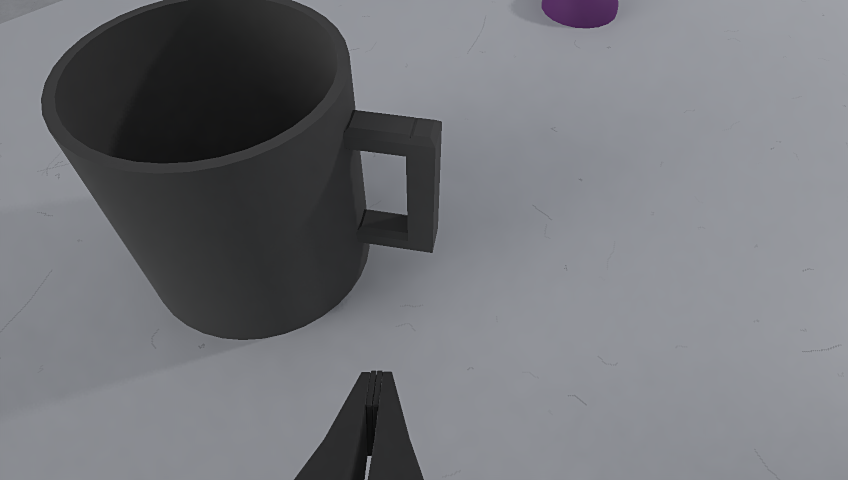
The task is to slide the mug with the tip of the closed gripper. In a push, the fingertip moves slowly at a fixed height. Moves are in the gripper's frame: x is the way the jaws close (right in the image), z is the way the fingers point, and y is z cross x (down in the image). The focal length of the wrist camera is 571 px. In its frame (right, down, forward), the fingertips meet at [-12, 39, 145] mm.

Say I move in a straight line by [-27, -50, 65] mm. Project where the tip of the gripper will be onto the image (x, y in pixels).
[304, 166]

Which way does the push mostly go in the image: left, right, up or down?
up

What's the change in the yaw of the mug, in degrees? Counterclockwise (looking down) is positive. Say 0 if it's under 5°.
18

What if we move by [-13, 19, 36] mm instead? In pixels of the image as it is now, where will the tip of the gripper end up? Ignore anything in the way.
[344, 392]

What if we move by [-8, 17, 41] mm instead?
[363, 378]
